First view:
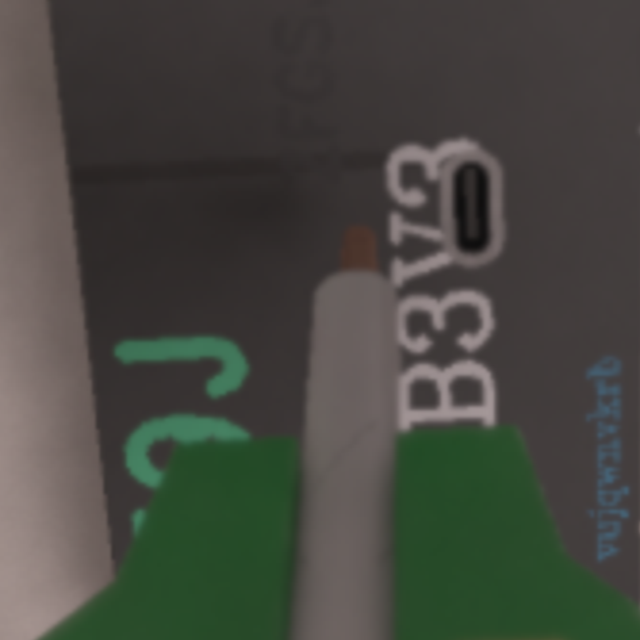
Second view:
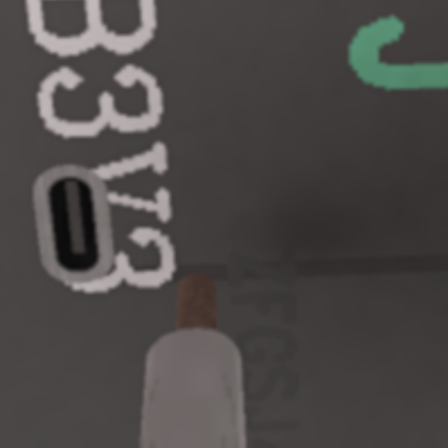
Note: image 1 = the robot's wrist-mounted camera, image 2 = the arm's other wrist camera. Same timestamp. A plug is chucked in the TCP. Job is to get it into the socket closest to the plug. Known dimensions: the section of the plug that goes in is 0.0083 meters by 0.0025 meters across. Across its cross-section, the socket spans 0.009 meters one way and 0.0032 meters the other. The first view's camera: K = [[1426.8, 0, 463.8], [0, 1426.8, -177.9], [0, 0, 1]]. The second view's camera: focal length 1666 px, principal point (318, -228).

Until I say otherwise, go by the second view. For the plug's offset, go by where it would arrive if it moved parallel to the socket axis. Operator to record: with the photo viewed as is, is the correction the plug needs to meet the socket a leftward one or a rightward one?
Leftward
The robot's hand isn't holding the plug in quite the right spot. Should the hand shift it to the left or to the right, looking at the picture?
It should shift it to the left.
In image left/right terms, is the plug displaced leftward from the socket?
No
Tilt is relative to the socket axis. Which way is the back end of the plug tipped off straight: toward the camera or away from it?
The back end is tipped toward the camera.
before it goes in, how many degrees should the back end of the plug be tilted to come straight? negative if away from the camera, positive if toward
-6°
